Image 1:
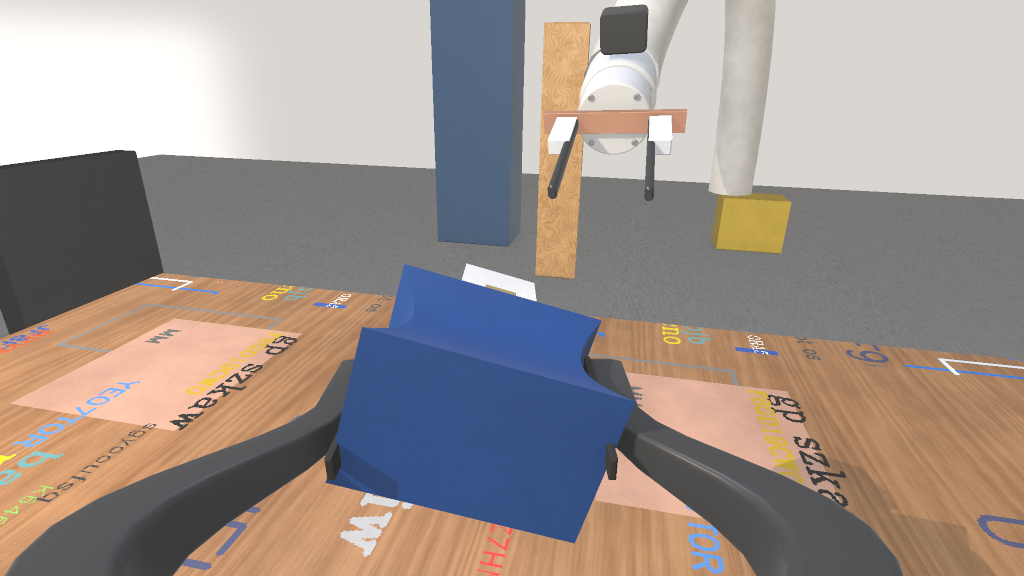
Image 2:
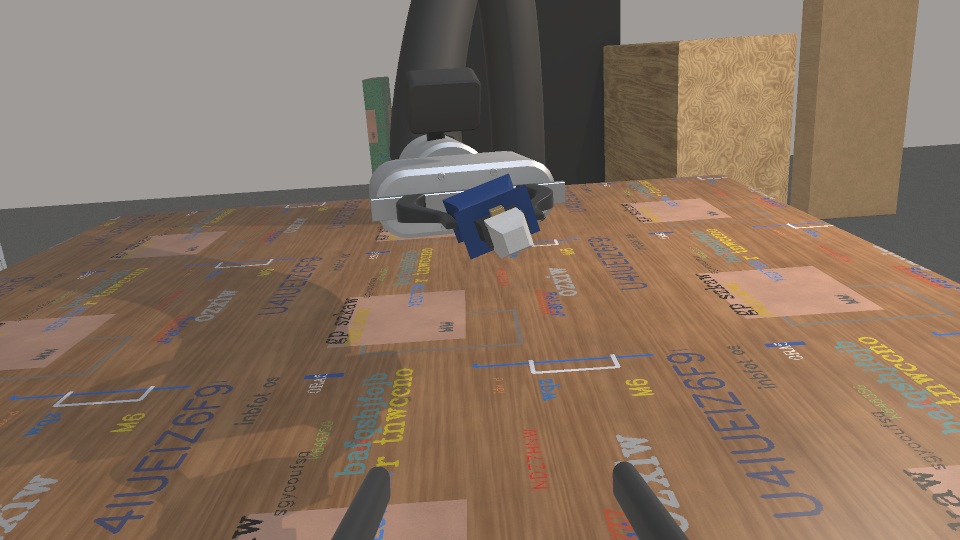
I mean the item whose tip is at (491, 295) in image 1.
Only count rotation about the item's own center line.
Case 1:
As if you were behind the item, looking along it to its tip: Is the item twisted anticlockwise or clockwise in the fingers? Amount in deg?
clockwise, 16.9°
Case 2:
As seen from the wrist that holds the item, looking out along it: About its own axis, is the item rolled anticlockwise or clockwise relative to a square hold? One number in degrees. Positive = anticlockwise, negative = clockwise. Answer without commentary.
-16.9
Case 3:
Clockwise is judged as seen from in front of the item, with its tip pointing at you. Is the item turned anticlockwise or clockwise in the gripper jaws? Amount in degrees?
anticlockwise, 16.9°
